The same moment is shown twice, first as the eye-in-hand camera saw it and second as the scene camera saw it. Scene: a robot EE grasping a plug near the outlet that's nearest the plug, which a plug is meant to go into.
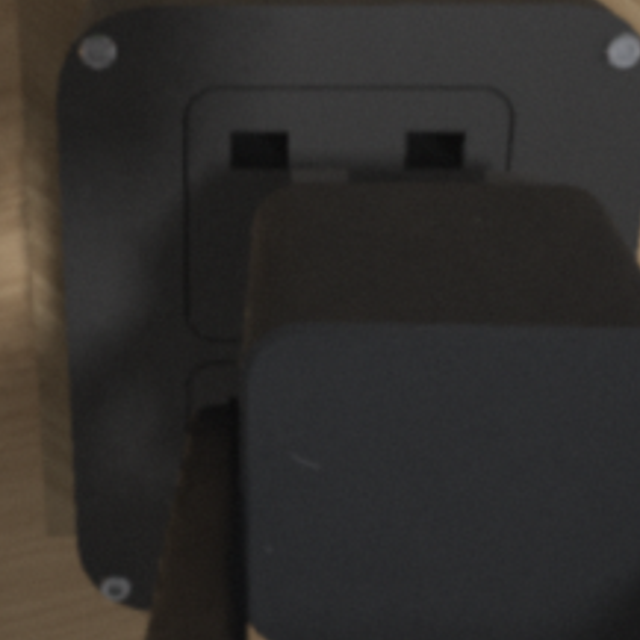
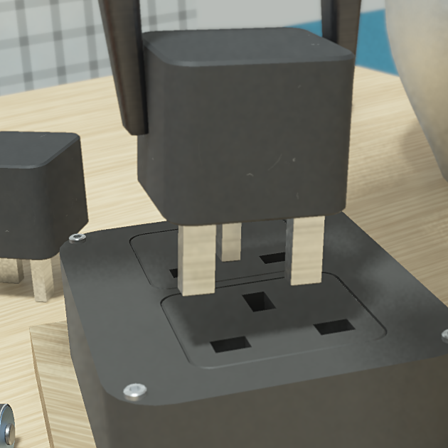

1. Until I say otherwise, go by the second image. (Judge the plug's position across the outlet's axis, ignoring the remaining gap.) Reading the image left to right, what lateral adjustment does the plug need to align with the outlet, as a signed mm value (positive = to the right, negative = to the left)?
+6 mm

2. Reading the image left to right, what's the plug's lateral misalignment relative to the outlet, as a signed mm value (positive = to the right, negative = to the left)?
-6 mm

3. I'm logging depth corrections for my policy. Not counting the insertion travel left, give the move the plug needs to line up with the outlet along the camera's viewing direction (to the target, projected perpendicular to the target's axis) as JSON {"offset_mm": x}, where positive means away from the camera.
{"offset_mm": 2}

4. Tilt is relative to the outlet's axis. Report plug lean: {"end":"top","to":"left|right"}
{"end":"top","to":"right"}
